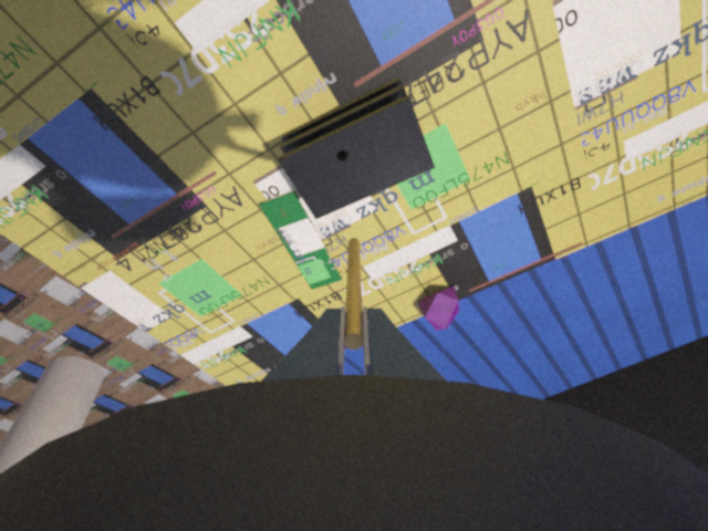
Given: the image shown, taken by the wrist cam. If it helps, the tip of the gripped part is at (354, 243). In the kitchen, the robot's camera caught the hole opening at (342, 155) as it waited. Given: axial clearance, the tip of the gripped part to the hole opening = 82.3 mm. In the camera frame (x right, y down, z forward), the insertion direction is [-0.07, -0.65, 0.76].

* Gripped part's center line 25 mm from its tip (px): (354, 267)
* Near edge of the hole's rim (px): (342, 150)
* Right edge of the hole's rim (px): (348, 155)
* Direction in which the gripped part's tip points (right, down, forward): [0.00, -0.37, 0.93]
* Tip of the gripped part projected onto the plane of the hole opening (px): (342, 150)
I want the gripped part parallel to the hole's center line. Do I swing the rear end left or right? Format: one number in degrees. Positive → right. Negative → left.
+2
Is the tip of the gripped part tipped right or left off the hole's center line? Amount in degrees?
2 degrees right
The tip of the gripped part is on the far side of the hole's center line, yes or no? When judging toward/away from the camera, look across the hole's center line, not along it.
No
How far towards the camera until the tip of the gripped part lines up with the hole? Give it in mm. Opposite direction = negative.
-3.3
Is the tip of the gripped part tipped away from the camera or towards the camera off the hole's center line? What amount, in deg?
19 degrees away
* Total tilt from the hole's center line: 19 degrees
